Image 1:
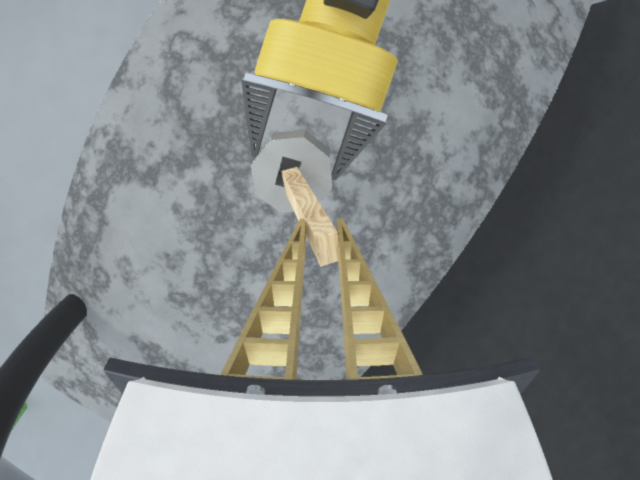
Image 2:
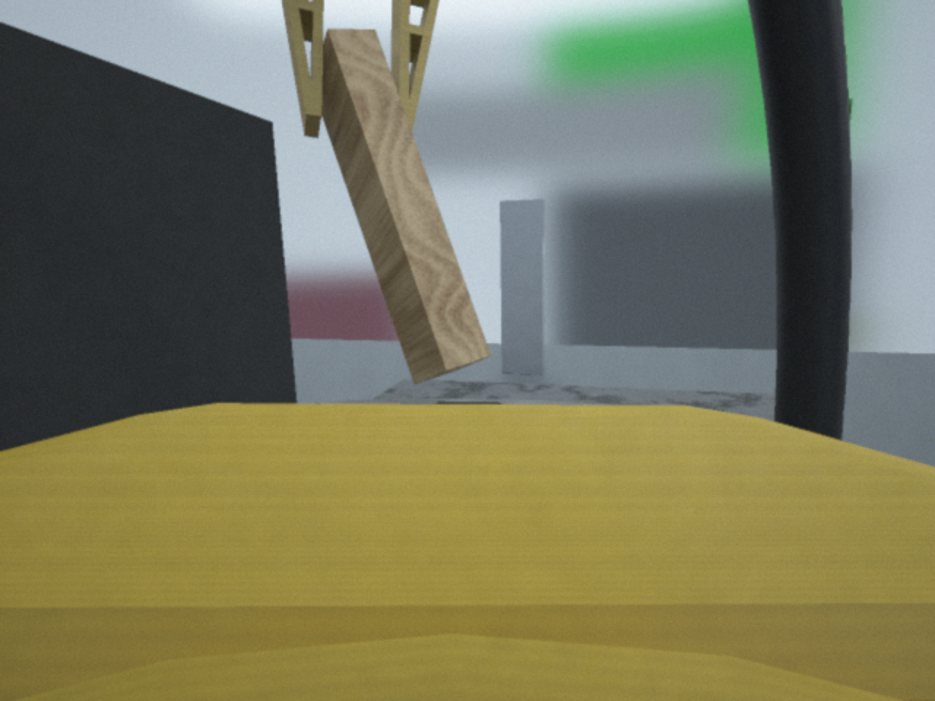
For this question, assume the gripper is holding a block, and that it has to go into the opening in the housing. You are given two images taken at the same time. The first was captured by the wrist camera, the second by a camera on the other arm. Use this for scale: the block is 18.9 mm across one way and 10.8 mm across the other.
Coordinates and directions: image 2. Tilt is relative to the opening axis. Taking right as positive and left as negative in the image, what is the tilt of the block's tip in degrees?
19.7°
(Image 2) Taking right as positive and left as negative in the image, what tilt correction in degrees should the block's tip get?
-19.7°
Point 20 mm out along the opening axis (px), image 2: (468,310)
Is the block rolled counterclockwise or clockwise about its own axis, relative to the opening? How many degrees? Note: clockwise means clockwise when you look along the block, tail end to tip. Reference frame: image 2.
25.6° counterclockwise
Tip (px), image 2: (450,371)
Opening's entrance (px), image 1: (287,173)
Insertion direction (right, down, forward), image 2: [-0.01, 1.00, -0.06]
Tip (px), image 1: (291,181)
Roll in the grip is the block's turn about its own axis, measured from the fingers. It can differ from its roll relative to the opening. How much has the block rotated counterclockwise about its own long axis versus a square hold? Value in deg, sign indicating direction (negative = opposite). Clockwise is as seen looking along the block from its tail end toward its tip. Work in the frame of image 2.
+7.0
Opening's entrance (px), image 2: (468,403)
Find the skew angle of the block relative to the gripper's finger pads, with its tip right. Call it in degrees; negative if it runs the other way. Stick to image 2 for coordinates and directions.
+18.5
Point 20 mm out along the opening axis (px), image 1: (284,184)
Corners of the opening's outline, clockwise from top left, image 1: (282,156), (301,161), (293,189), (274,184)
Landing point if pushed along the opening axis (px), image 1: (292,177)
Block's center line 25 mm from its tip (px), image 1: (301,199)
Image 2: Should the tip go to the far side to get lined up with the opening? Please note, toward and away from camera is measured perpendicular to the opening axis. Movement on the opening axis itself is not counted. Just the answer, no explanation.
No
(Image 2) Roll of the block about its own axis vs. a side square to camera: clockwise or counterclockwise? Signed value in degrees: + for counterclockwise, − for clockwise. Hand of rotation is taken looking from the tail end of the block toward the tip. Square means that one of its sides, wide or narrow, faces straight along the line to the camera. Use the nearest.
+25.8
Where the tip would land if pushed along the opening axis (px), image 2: (450,402)
